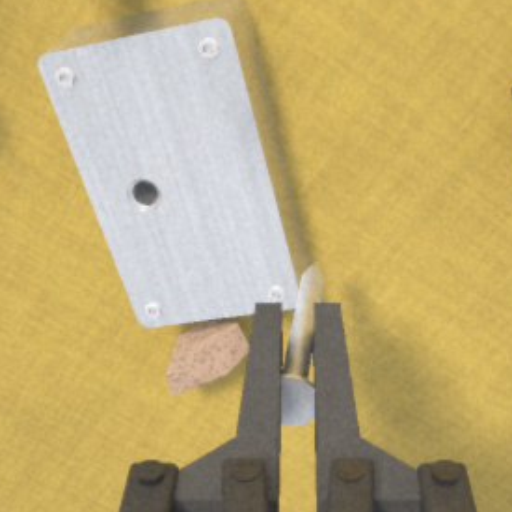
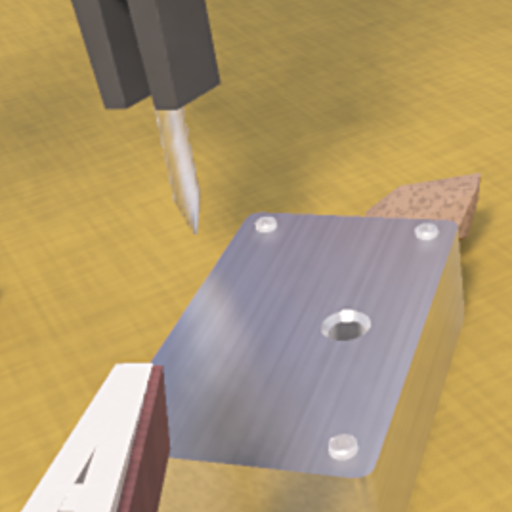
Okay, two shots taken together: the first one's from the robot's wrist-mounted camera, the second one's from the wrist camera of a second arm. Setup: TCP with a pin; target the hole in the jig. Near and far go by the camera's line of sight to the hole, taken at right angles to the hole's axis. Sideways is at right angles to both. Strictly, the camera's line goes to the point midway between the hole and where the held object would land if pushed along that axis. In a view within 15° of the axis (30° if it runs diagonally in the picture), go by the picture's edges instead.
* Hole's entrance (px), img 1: (144, 195)
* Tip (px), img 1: (315, 262)
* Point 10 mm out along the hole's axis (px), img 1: (132, 215)
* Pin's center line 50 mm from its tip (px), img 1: (291, 392)
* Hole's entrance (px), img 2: (345, 325)
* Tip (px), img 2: (194, 233)
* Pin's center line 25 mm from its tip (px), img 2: (171, 120)
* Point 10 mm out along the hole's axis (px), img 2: (339, 277)
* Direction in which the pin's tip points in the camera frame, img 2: [0.11, 0.89, 0.45]
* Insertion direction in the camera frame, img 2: [0.11, 0.89, 0.44]
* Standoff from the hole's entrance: 2.8 mm
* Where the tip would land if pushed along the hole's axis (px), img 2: (197, 245)
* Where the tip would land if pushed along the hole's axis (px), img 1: (316, 257)
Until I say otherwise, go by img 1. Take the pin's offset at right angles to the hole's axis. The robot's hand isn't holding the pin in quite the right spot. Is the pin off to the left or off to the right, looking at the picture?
It's off to the right.
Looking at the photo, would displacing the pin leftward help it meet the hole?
Yes
